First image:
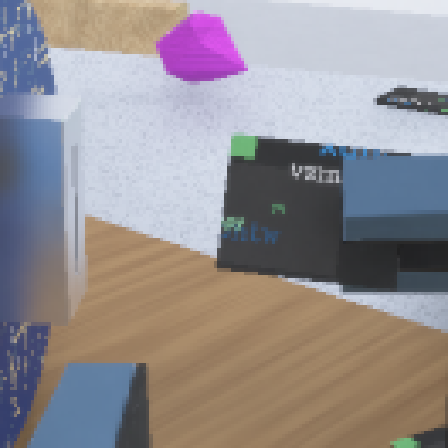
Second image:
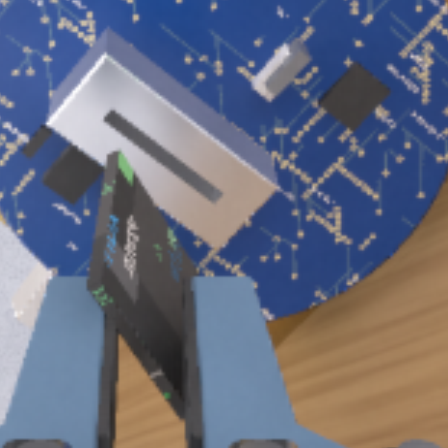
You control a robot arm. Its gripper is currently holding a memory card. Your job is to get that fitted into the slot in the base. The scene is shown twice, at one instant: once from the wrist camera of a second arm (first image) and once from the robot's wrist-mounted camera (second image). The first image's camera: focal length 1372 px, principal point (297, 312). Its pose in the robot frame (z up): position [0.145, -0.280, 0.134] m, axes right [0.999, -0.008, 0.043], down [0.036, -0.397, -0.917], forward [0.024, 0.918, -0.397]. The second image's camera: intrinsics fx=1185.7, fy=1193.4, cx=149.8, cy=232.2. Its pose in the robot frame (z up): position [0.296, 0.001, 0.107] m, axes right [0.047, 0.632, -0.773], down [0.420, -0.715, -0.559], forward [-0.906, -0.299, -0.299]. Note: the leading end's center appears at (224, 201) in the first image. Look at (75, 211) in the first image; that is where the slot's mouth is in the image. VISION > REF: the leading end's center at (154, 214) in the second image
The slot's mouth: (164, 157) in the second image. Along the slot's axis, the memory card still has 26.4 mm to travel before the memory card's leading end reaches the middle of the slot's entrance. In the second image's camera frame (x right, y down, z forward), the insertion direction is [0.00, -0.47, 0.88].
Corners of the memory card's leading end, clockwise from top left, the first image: (231, 133), (234, 134), (217, 268), (215, 268)
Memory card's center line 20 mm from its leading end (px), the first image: (336, 214)
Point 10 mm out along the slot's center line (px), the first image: (131, 214)
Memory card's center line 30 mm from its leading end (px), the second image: (143, 344)
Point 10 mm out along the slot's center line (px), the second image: (165, 183)
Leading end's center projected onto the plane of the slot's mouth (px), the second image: (153, 142)
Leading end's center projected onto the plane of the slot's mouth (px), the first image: (76, 192)
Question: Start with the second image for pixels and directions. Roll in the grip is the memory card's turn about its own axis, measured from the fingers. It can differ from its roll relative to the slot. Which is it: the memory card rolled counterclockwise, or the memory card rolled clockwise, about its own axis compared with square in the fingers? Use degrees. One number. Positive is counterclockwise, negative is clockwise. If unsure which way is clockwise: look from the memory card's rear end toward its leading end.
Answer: 29
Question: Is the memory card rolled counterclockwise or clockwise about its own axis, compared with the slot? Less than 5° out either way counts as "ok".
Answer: Clockwise
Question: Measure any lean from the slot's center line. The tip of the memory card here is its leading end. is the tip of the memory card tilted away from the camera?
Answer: no
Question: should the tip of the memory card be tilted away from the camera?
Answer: yes
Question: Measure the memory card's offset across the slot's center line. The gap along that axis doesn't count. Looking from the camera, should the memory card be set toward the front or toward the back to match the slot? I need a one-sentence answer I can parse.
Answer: It should be set toward the back.
